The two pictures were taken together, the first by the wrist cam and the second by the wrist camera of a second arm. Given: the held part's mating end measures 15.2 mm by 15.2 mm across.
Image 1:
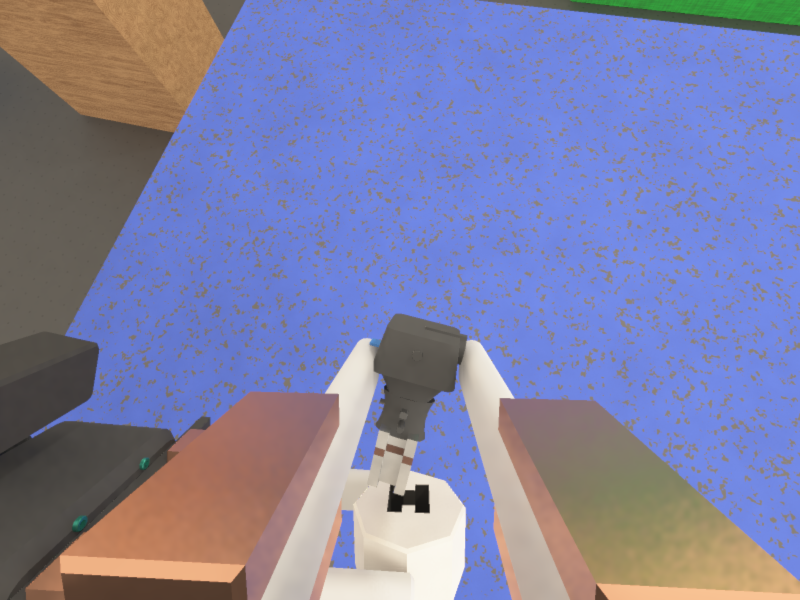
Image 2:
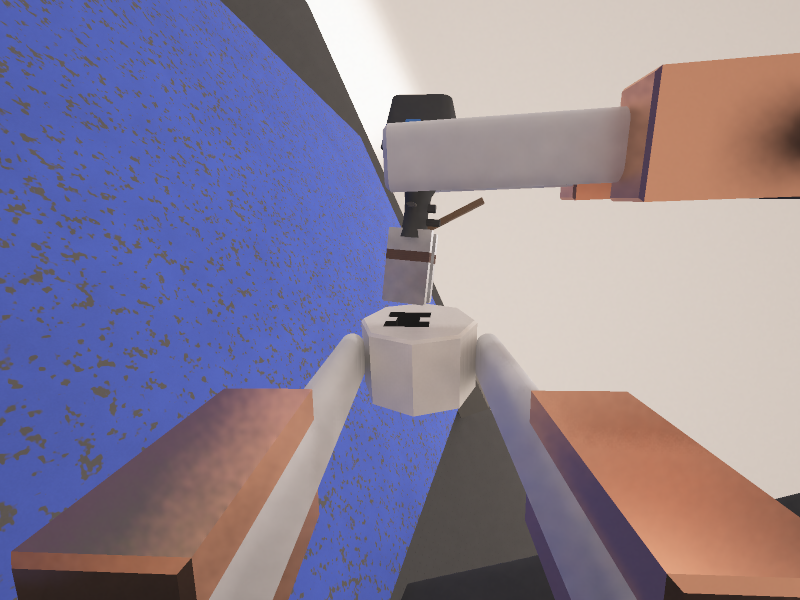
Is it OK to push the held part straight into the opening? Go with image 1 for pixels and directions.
No. Swing the held part's back end 12° left and 7° away from the camera, pivoting on its tip. Turn it 6° counterclockwise, as seen from its back end. Move the held part 8 mm right. Then push it straight in.
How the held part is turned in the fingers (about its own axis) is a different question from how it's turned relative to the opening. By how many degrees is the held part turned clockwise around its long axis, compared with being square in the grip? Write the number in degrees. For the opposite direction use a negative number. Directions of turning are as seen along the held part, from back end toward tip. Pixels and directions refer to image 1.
7
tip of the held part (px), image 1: (388, 477)
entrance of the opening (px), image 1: (408, 497)
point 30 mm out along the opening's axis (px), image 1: (408, 431)
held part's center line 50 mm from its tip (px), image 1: (414, 370)
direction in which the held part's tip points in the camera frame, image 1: [-0.21, 0.94, 0.27]
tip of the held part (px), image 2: (407, 301)
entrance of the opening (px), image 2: (408, 319)
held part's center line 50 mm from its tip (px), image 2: (421, 163)
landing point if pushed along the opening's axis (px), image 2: (407, 326)
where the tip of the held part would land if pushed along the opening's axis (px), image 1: (389, 498)
